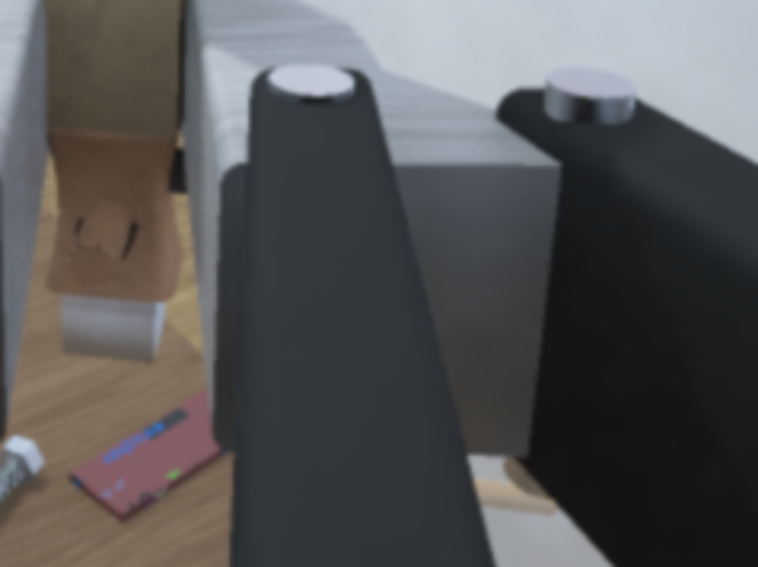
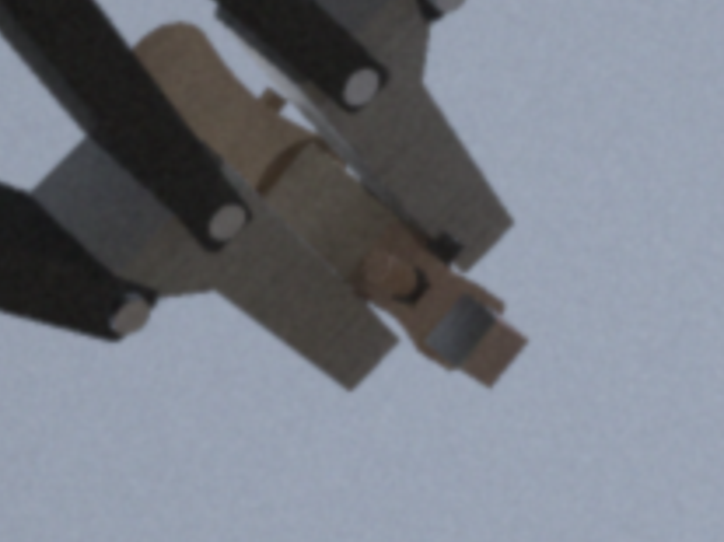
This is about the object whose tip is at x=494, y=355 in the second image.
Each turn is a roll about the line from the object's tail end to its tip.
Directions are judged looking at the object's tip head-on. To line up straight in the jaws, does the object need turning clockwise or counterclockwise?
Clockwise

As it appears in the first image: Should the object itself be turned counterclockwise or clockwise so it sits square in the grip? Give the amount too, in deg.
Counterclockwise, 9 deg

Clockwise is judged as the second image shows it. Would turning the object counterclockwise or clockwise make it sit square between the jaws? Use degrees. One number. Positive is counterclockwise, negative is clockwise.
-9
